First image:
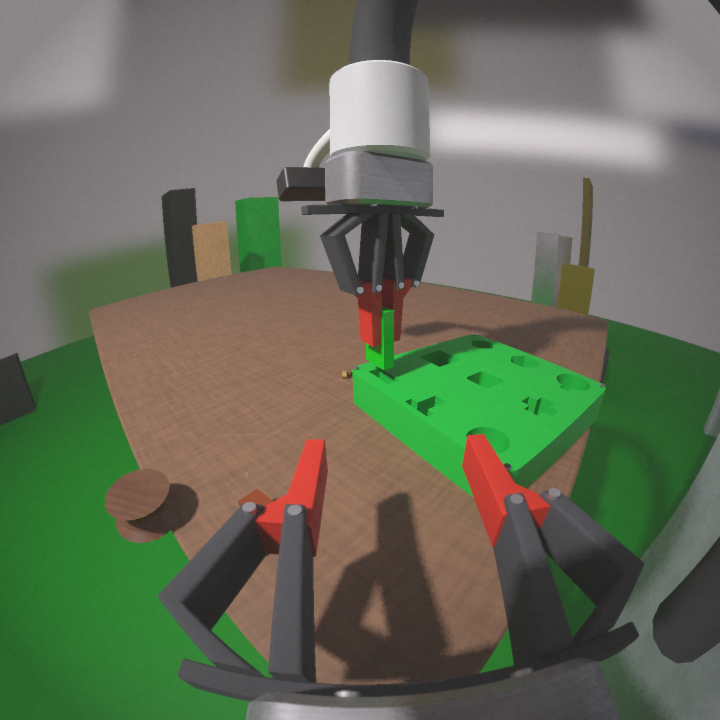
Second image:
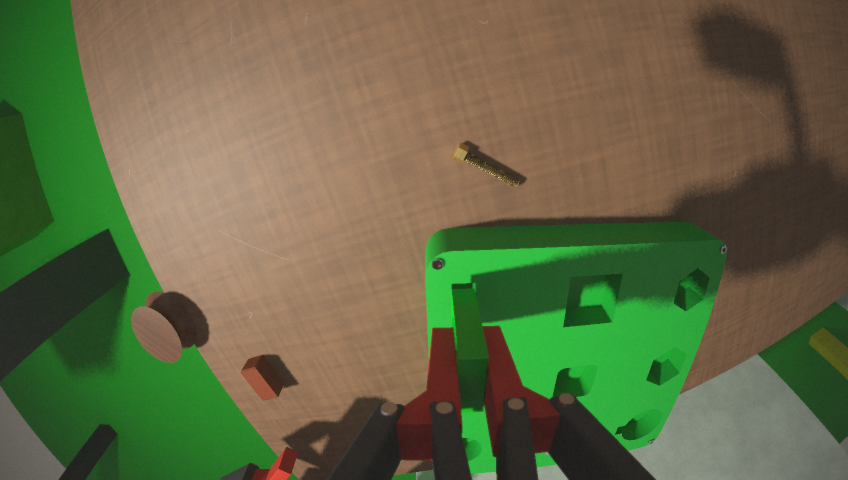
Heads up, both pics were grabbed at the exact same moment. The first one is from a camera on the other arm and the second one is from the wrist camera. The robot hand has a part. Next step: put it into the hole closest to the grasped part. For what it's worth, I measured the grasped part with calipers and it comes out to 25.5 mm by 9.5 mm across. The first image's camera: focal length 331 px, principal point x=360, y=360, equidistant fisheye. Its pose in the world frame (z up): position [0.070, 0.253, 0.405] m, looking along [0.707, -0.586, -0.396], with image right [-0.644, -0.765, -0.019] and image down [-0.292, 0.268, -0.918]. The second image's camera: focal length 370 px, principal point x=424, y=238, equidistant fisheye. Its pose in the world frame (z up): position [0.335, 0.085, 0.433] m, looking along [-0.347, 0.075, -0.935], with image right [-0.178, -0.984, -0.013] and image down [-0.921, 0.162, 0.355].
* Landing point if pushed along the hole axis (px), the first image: x=379, y=374
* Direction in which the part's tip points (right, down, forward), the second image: [0.02, -0.35, 0.94]
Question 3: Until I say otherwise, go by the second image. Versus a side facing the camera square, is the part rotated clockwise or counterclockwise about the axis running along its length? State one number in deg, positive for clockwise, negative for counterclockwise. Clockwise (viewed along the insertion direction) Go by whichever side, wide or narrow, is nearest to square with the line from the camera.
7.9
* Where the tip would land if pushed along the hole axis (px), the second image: x=460, y=302
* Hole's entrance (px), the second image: x=463, y=309
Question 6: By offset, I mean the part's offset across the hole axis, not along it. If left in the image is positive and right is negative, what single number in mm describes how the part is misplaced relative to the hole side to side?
+1.0 mm
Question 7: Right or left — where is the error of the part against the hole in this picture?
Left
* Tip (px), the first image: x=379, y=363
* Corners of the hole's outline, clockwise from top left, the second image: x=451, y=283, x=476, y=282, x=475, y=332, x=451, y=333
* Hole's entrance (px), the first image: x=383, y=375
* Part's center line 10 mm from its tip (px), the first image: x=379, y=352
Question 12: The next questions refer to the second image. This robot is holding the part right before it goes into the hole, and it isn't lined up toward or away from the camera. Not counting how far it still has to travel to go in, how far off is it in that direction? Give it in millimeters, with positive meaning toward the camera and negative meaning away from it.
+3.7 mm
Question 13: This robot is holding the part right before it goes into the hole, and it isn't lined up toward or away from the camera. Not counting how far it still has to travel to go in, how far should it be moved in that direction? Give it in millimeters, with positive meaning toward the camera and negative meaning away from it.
-3.7 mm
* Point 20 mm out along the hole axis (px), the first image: x=383, y=352
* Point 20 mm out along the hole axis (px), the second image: x=467, y=334
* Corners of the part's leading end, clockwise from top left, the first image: x=366, y=360, x=375, y=357, x=392, y=367, x=383, y=370
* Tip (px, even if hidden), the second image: x=462, y=314
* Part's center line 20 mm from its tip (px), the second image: x=465, y=341
